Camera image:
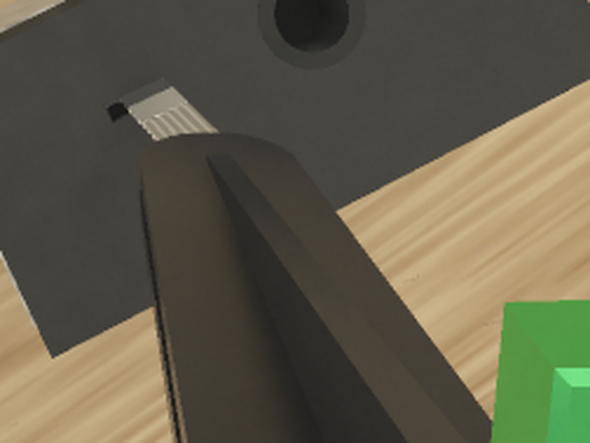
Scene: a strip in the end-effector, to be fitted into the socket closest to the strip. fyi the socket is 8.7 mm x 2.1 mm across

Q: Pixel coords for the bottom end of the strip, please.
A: (141, 89)
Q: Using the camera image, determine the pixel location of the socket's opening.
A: (135, 101)
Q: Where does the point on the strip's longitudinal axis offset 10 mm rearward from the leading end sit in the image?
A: (165, 114)
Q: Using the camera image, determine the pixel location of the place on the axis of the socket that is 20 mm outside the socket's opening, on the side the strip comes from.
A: (163, 113)
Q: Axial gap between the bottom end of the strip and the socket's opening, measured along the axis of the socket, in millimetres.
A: Can't tell exactly when looking along the axis: roughly 0 to 8 mm. A side view would settle it.
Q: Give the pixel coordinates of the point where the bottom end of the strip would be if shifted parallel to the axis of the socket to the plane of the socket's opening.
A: (141, 89)
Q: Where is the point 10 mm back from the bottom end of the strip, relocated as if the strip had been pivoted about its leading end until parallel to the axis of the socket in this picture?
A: (155, 95)
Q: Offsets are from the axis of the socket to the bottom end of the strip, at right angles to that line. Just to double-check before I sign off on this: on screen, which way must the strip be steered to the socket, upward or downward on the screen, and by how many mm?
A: Downward, 1.7 mm
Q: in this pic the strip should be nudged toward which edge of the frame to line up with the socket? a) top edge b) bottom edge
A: b
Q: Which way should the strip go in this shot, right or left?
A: It should go left.
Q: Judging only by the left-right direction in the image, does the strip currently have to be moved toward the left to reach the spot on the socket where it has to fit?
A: Yes
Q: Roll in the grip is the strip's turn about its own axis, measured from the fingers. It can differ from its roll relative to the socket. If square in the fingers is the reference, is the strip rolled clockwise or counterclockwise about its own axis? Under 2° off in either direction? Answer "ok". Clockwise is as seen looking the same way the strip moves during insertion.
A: Counterclockwise
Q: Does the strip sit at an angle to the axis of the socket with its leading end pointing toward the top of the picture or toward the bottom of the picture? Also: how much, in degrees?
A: 16.3° up
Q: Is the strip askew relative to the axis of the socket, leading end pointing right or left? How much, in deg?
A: 9.0° left
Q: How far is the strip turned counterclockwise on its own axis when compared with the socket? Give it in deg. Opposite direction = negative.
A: -1.6
